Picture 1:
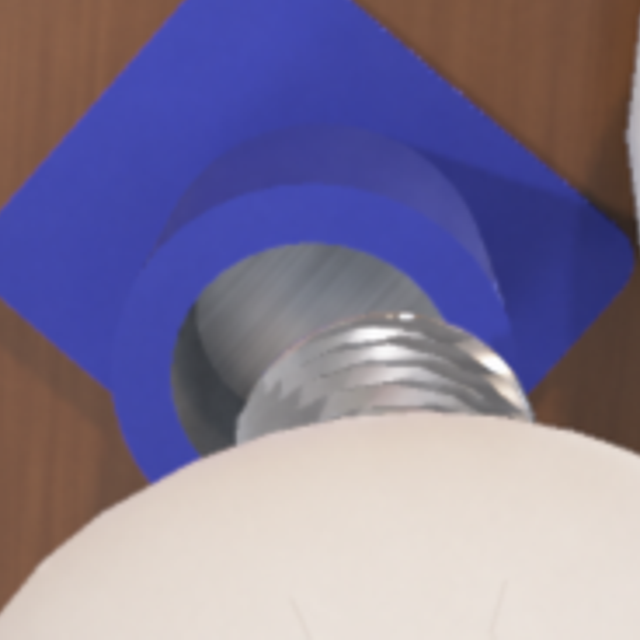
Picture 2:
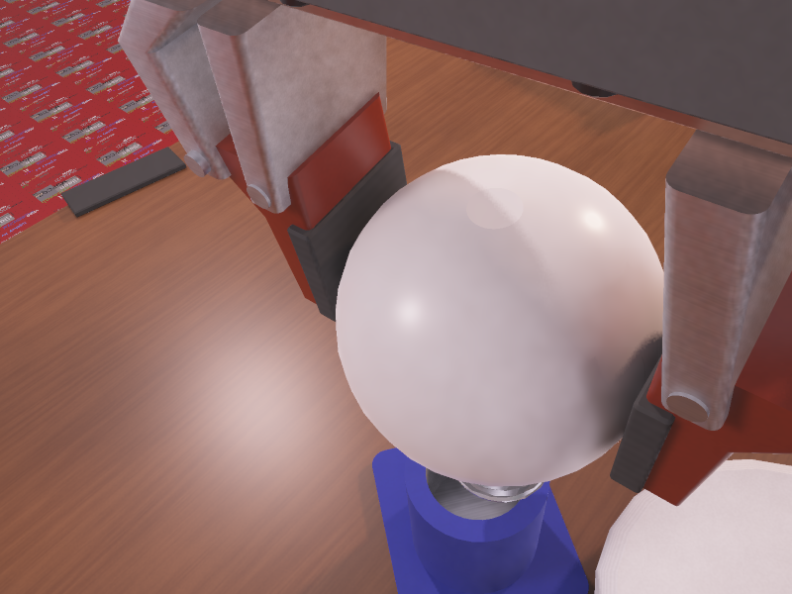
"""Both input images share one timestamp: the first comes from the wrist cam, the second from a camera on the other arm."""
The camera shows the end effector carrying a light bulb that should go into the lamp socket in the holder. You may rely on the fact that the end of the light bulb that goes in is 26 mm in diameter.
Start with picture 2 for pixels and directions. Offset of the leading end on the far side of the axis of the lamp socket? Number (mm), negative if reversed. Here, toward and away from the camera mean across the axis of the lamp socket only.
-3.4

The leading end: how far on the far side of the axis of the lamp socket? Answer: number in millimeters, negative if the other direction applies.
-3.4

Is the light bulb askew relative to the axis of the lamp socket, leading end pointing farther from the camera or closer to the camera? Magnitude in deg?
7 degrees farther

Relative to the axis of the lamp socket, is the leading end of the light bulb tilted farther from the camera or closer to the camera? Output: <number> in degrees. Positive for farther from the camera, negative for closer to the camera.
7
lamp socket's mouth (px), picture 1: (313, 380)
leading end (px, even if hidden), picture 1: (386, 439)
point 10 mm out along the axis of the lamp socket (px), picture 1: (311, 413)
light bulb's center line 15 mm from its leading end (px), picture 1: (393, 524)
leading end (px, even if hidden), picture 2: (499, 453)
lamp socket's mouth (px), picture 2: (476, 471)
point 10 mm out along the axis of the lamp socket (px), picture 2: (477, 452)
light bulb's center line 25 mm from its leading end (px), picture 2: (498, 407)
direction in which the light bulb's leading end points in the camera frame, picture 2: [0.13, 0.59, 0.80]
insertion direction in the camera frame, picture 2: [0.07, 0.68, 0.73]
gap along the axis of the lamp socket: 16.5 mm
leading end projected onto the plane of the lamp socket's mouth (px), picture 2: (497, 484)
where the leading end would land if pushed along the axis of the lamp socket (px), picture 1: (383, 382)

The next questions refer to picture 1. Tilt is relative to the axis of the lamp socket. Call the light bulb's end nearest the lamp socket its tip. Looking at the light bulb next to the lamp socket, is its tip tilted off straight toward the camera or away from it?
Its tip is tilted off toward the camera.

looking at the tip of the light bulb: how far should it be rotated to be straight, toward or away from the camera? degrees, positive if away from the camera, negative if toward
+7°

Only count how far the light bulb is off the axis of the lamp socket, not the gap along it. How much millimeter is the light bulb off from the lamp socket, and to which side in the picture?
6.6 mm to the right
